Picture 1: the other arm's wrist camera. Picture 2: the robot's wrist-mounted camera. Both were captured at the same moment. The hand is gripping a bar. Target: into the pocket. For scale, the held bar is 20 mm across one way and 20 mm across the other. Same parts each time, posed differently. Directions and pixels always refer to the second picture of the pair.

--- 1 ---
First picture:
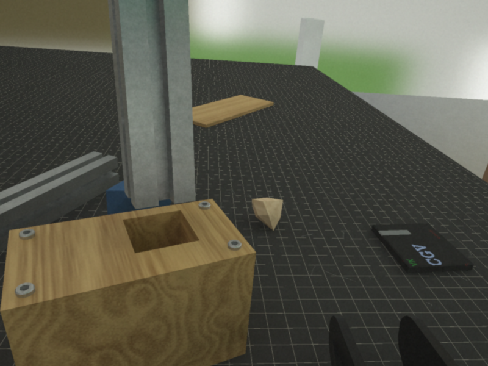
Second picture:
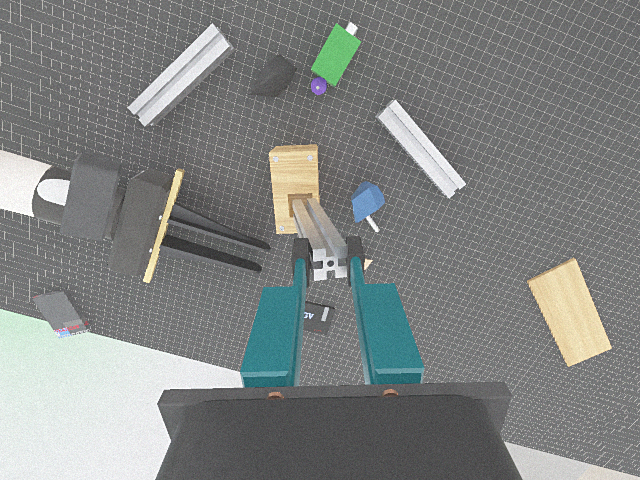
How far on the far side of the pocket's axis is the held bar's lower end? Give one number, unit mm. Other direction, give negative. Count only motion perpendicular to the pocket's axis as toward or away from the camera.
0
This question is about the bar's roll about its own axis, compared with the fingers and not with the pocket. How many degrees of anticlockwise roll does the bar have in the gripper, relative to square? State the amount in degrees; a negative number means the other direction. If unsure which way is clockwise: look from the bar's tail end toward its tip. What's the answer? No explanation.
-0.1
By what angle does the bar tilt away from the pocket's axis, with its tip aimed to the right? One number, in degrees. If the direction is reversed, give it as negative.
-11.0
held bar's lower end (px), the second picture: [304, 210]

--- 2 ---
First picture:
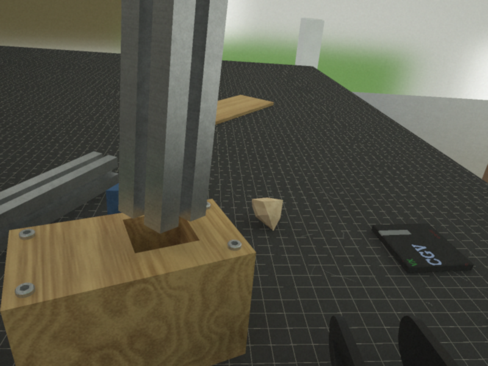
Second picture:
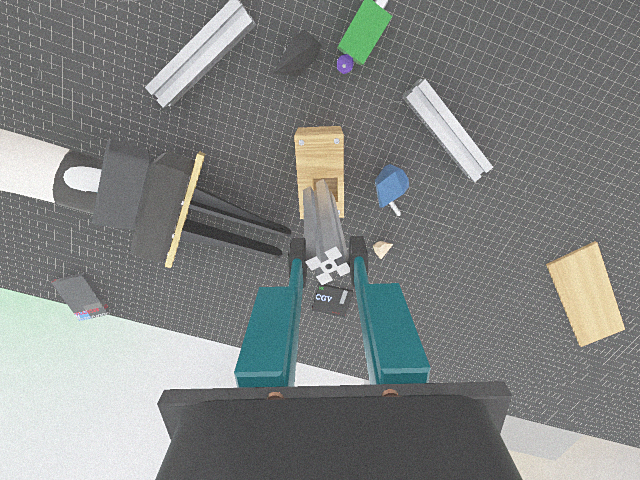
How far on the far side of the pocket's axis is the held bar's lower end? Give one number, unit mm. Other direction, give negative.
0
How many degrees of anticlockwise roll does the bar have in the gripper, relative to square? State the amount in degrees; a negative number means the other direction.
26.6
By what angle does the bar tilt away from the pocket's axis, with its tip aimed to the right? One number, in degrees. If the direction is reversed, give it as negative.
-3.6
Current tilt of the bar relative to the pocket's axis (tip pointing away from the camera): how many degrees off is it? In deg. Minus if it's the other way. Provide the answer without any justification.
-5.2
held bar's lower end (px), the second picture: [318, 193]
